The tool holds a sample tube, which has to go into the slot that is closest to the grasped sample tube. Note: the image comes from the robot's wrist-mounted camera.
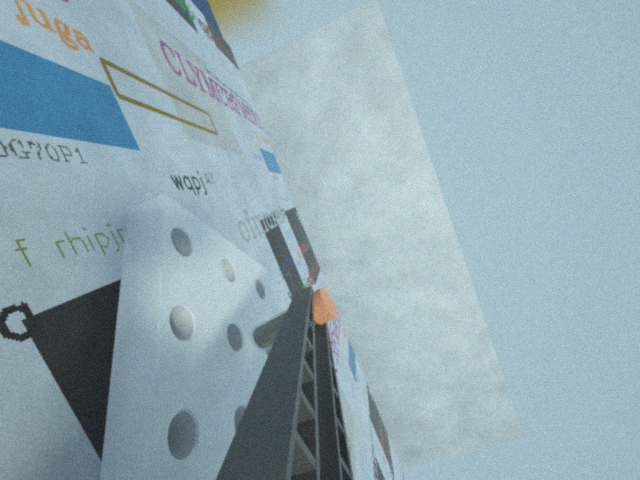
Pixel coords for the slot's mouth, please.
(235, 336)

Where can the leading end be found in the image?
(258, 339)

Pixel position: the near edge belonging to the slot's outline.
(228, 338)

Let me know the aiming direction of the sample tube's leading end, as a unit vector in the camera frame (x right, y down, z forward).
[-0.84, 0.49, 0.21]

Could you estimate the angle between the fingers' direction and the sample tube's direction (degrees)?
90 degrees

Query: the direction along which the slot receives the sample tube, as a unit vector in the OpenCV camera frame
[-0.92, 0.35, 0.15]

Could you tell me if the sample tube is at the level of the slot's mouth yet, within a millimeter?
No

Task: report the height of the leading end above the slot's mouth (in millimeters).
13 mm

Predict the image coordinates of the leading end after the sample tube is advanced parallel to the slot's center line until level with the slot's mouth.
(237, 346)

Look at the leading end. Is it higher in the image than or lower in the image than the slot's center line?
Lower

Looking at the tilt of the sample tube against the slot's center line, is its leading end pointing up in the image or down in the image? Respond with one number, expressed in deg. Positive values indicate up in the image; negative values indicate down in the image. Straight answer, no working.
-8

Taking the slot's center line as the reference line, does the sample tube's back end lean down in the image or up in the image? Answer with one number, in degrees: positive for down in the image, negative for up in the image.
-8

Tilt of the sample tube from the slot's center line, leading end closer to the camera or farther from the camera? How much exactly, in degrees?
Farther, 6 degrees

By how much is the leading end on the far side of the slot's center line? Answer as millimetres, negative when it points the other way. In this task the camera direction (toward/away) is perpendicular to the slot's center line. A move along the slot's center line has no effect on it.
-1
